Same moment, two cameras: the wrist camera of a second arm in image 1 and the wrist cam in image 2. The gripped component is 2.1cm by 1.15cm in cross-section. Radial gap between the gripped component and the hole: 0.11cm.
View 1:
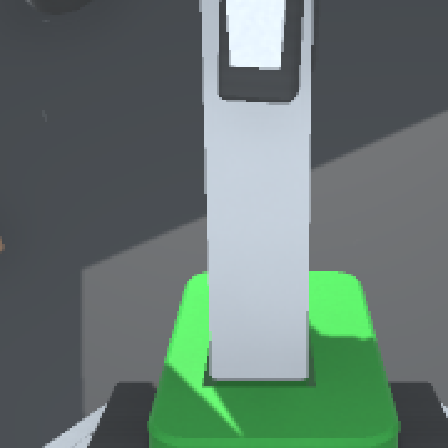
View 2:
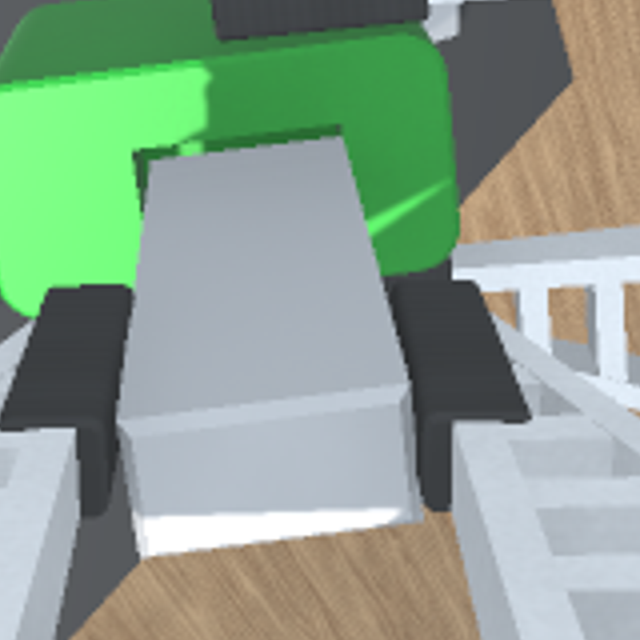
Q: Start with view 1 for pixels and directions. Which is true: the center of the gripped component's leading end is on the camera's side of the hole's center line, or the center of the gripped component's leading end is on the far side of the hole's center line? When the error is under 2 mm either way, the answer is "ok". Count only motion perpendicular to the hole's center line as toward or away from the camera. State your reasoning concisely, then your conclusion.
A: View 1: tip at (260, 347), hole at (260, 344)
View 2: tip at (252, 193), hole at (243, 194)
Let g be the gap along the axis, d the offset away from view 1's camera, and s the offset to the right in view 1
s ≈ 0.0 mm
In view 1 it looks -0.3 mm out along the axis: 0.9 g + 0.43 d = -0.3
In view 2 it looks 1.0 mm across the axis (right is positive): -1.0 d - 0.09 s = 1.0
Solving: g = 0.1 mm, d = -1.0 mm
=> ok
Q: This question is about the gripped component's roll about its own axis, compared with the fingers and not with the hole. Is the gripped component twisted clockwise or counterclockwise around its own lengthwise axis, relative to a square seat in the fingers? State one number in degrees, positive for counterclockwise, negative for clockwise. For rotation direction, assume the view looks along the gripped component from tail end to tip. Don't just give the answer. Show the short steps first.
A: Across its tip, its midline runs from (223, 347) to (296, 347)
Square in the fingers, that would run from (224, 345) to (296, 348)
So it's rolled about 6° counterclockwise
=> 6
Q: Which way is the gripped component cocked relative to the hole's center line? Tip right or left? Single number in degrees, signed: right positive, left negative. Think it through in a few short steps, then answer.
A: Tip at (260, 347)
30 mm back along its center line: (259, 121)
If it were straight, that would be at (259, 121)
The difference has a component of 0.1 px left
At about 8.3 px/mm, that's 0.1 / 8.3 = 0.0 mm
Its tail end leans asin(0.0 / 30) = 0° that way
=> 0
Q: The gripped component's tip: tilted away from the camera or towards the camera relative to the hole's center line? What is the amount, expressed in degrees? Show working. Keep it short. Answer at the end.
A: Tip at (260, 347)
30 mm back along its center line: (259, 121)
If it were straight, that would be at (259, 121)
The difference has a component of 0.0 px away from the camera
At about 1.49 px/mm, that's 0.0 / 1.49 = 0.0 mm
Its tail end leans asin(0.0 / 30) = 0° that way
=> 0°
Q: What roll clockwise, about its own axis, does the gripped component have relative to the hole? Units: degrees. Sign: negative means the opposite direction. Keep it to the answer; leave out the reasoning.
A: 0
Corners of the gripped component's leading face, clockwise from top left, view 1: (227, 318), (295, 318), (298, 381), (219, 381)
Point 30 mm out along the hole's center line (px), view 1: (259, 120)
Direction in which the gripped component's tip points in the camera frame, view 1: [0.00, 0.95, 0.32]
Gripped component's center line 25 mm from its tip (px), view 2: (259, 292)
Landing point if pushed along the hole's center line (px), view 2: (252, 193)
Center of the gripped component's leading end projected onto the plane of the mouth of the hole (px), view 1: (260, 348)
